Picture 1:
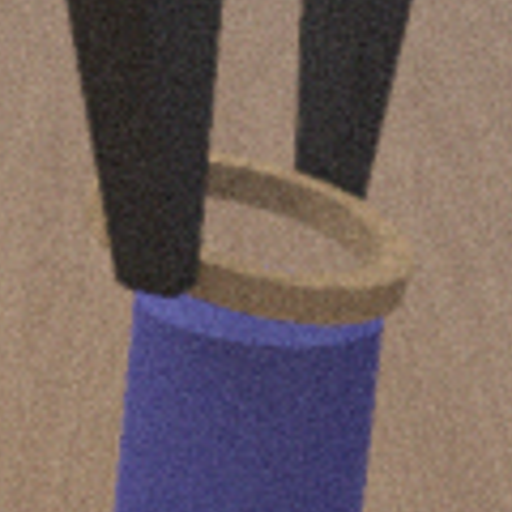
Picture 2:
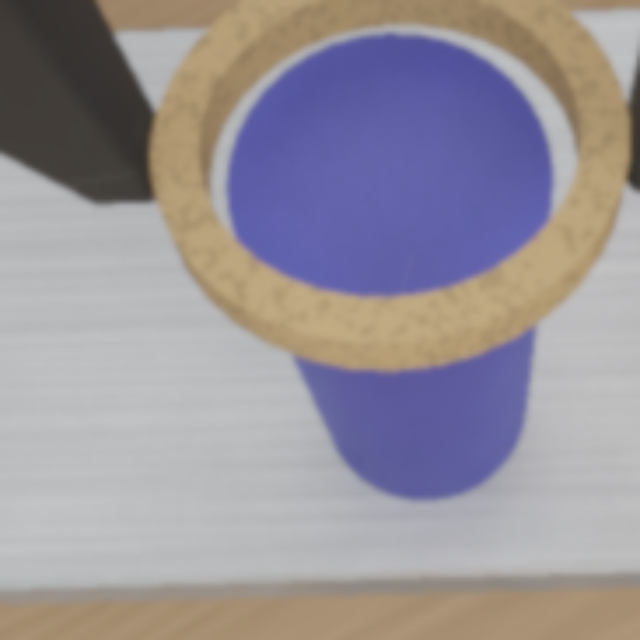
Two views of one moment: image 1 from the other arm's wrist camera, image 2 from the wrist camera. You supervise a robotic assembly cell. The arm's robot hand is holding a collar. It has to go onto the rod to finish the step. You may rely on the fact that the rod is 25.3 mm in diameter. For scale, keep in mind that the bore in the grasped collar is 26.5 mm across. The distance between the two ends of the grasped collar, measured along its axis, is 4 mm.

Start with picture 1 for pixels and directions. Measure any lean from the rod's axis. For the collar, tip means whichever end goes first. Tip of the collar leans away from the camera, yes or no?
Yes
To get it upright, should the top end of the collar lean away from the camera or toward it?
away
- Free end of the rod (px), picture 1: [258, 302]
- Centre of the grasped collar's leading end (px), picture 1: [244, 250]
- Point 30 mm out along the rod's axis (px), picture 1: [288, 12]
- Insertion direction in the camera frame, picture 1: [-0.09, 0.99, 0.14]
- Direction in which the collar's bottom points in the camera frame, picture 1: [-0.23, 0.95, 0.22]
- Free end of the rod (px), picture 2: [389, 178]
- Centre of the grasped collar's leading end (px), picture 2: [393, 168]
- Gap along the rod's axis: 5.2 mm
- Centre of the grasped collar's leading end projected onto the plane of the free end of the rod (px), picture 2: [398, 200]
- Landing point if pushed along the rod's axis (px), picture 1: [239, 299]
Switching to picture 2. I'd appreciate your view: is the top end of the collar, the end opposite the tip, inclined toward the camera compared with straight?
No
